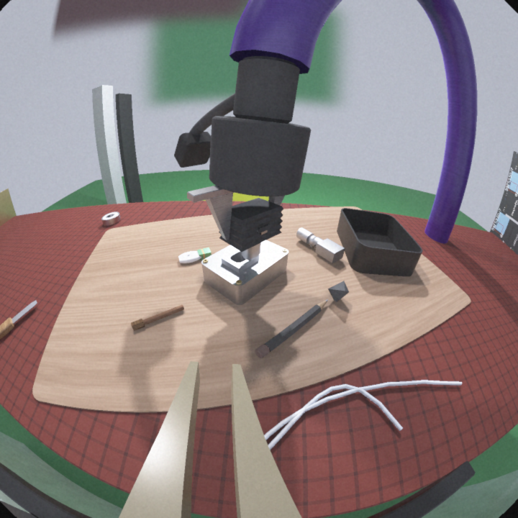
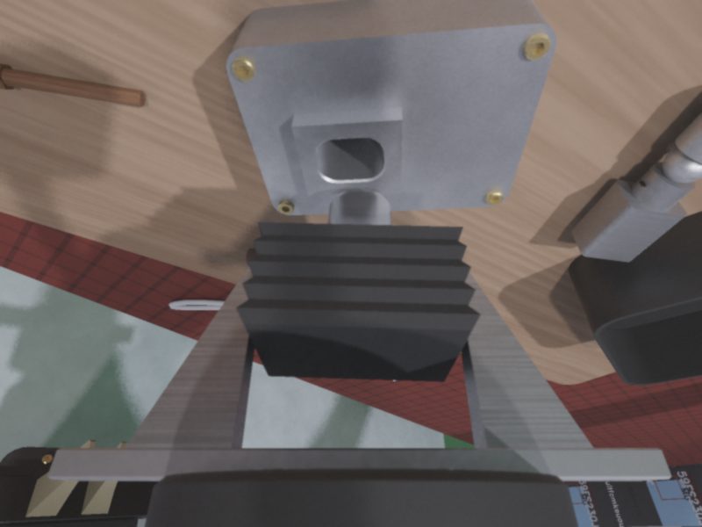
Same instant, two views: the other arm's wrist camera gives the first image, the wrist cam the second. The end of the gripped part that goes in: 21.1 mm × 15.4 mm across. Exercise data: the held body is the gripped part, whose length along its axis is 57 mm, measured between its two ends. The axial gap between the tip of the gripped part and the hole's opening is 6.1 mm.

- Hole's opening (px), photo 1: (240, 256)
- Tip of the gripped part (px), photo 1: (251, 256)
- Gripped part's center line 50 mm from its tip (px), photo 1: (251, 213)
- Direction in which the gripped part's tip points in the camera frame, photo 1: [-0.02, 0.83, 0.56]
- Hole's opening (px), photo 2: (350, 161)
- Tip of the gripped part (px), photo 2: (360, 204)
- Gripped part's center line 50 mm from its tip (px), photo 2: (357, 333)
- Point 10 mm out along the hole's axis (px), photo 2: (349, 181)
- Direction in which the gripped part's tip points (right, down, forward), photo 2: [0.03, -0.79, 0.61]
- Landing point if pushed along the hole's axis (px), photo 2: (360, 192)
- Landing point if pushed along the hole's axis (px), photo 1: (251, 260)
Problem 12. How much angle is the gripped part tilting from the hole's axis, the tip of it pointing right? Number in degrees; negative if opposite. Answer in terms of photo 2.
0
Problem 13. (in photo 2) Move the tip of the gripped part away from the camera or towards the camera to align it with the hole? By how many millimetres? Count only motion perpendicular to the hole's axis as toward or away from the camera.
Towards, 13.7 mm
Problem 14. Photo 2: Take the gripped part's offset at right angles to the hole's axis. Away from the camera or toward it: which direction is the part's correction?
Toward the camera.
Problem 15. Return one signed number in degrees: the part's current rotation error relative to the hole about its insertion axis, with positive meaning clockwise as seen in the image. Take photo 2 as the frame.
5
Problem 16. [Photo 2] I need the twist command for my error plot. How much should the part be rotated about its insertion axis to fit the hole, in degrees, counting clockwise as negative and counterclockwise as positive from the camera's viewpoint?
5°
